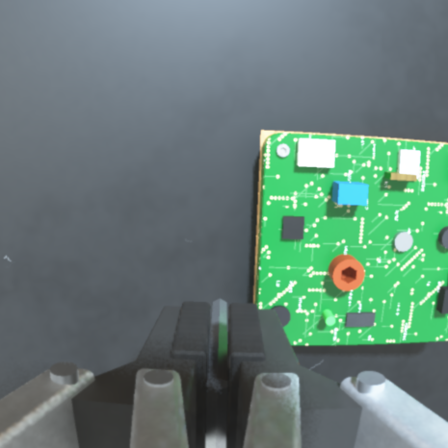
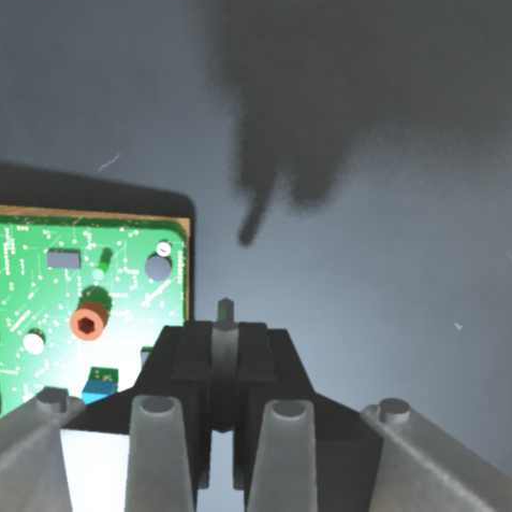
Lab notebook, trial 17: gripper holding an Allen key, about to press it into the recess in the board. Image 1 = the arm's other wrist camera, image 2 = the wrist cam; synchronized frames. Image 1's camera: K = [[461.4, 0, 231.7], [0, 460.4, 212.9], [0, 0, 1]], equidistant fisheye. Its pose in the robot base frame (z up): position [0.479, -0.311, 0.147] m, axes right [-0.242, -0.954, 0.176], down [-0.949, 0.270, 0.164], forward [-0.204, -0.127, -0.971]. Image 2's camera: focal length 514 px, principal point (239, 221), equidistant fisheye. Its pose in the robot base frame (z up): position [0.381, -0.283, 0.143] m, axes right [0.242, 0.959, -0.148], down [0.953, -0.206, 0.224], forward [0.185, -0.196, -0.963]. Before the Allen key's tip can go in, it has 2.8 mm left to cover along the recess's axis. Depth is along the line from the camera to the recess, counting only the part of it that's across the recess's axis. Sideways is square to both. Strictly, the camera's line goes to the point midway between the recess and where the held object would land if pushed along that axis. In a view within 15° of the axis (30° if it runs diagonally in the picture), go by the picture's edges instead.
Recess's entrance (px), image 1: (348, 275)
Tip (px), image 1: (219, 305)
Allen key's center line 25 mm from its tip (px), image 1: (218, 340)
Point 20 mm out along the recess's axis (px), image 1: (367, 296)
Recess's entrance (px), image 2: (86, 325)
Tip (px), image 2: (225, 305)
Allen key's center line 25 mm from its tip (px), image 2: (224, 348)
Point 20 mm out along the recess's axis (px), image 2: (66, 358)
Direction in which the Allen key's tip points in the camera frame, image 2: [-0.01, -0.23, 0.97]
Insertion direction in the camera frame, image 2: [-0.01, -0.23, 0.97]
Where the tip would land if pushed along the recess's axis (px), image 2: (226, 301)
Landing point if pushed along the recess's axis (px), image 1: (219, 302)
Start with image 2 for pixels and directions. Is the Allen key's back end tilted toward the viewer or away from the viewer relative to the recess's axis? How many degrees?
0 degrees
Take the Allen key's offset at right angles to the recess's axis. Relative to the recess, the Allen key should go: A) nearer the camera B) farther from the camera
B
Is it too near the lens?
Yes
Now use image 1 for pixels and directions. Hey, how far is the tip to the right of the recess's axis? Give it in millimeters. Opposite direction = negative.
-40
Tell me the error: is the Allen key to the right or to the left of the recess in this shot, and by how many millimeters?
To the left, 40 millimeters
